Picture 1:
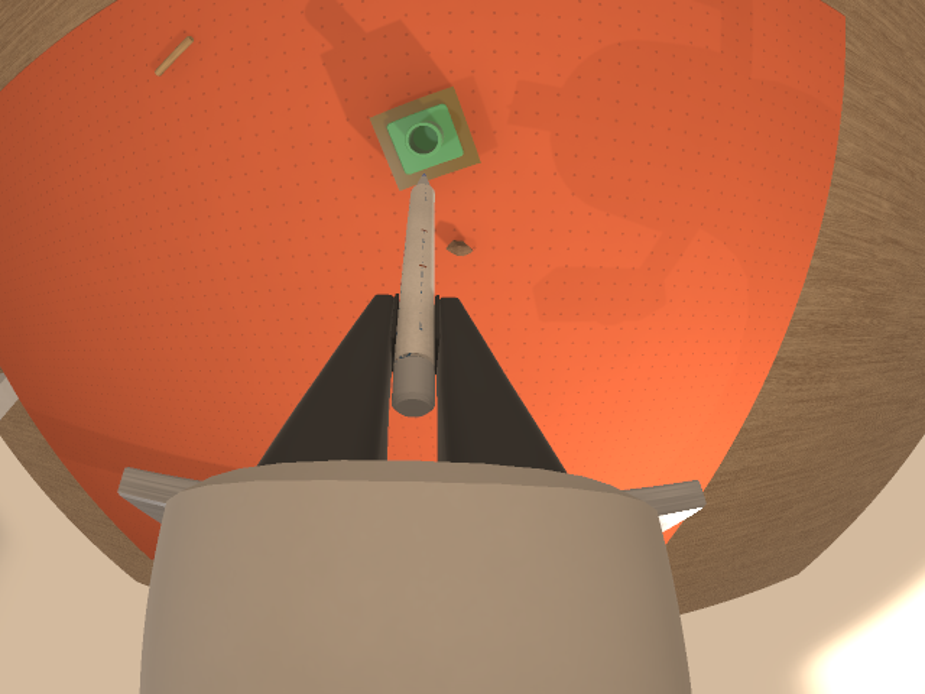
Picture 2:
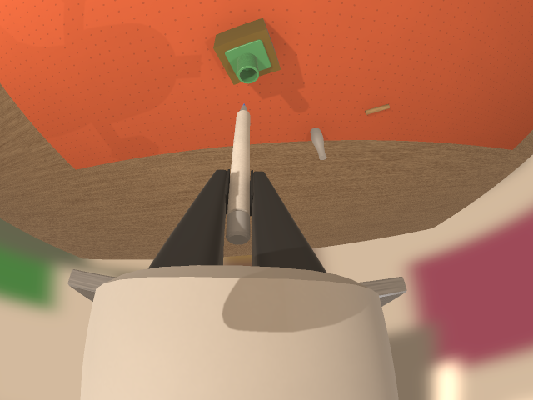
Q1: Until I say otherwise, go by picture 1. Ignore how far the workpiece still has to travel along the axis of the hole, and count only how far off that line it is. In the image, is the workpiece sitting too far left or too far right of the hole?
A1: Right

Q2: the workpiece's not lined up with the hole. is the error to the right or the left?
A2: to the right

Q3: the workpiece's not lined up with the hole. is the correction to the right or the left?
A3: to the left

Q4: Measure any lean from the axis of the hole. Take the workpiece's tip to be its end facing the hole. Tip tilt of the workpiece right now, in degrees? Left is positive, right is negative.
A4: +3°

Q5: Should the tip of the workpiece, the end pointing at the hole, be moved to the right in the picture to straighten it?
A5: Yes

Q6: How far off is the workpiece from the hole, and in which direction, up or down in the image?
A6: 10.7 mm down

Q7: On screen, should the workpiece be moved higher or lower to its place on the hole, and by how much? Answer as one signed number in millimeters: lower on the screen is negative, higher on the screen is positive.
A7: +10.7 mm

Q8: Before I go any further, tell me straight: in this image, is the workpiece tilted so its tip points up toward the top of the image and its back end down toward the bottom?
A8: Yes

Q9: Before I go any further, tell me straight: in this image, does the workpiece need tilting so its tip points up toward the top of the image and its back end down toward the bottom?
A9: No

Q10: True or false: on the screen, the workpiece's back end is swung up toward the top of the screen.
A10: False
